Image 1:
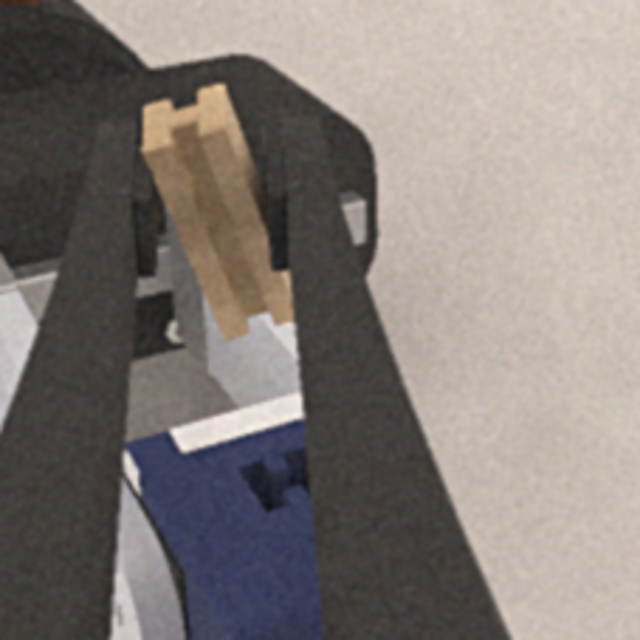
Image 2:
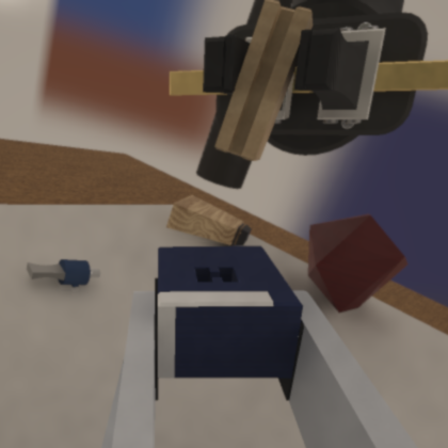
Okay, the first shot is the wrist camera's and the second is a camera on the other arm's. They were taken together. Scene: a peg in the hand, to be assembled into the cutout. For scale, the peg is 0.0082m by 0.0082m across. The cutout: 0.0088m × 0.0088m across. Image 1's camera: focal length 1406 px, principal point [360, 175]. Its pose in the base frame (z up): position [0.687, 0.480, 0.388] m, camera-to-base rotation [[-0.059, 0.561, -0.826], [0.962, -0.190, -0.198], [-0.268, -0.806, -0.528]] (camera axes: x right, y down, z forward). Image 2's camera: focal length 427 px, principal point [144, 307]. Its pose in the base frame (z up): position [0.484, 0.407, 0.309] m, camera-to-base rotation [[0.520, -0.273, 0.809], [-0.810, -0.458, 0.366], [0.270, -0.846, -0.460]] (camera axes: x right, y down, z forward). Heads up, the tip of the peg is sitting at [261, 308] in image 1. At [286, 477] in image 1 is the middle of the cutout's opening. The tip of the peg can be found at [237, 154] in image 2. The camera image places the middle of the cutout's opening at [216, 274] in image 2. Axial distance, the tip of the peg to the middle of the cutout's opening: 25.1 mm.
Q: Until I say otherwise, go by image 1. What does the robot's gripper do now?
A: Tilt the peg's rear end 16 degrees to the right and 7 degrees away from the viewer, pivoting on its tip. Roll it 21 degrees anticlockwise, as seen from its rear end. Shift the peg 2.2 mm to the right and 2.9 mm away from the viewer. Then guide it straight in.
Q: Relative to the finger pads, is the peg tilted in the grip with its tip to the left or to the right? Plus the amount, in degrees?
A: Right, 16 degrees
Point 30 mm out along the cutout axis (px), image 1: [280, 253]
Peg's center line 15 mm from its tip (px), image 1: [216, 197]
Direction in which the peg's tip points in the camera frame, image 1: [0.26, 0.79, 0.56]
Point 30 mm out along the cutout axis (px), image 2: [224, 129]
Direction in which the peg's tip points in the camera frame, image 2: [-0.28, 0.86, 0.43]
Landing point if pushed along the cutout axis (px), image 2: [228, 270]
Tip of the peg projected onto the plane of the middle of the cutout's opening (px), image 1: [267, 494]
